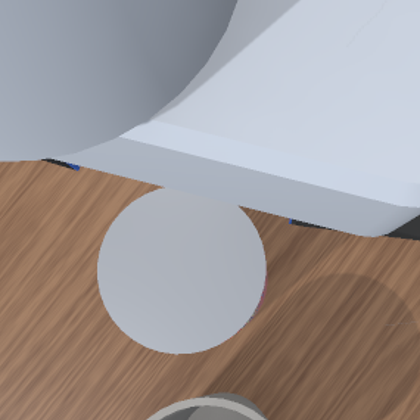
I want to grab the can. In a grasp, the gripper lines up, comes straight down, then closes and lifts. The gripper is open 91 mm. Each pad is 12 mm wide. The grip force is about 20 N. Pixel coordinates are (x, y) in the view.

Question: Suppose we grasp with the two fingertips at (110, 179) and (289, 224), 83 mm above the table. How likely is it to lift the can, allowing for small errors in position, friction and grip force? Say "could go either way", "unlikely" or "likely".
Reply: unlikely
